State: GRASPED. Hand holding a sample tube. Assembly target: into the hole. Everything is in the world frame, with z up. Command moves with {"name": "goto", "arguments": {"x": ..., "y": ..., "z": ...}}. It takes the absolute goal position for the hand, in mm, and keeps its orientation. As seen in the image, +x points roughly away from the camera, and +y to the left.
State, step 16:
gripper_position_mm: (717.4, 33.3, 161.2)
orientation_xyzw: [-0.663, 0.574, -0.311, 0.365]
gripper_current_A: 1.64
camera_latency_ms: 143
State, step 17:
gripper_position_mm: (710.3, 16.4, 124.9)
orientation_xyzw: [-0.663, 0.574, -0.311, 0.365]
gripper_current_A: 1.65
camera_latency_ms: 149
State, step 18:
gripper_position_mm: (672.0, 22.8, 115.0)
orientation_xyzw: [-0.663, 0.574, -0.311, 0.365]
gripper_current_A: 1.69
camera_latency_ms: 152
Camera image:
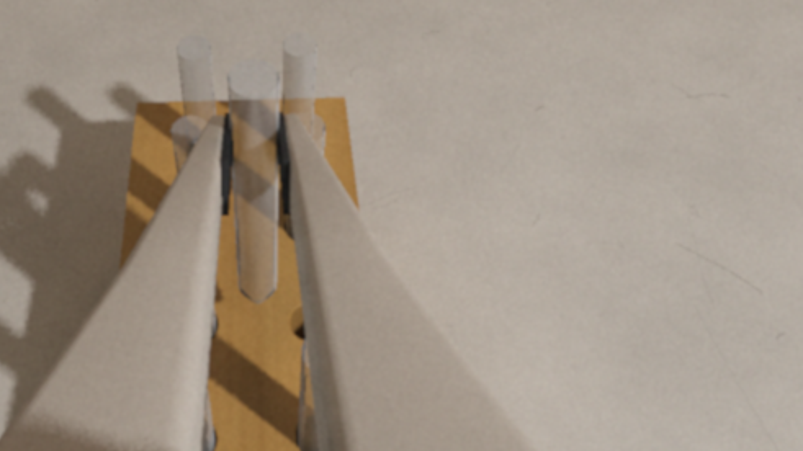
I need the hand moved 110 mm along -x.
{"name": "goto", "arguments": {"x": 562.0, "y": 22.8, "z": 115.0}}
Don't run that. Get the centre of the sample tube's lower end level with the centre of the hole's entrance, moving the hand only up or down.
{"name": "goto", "arguments": {"x": 672.0, "y": 22.8, "z": 101.2}}
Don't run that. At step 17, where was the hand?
(710.3, 16.4, 124.9)
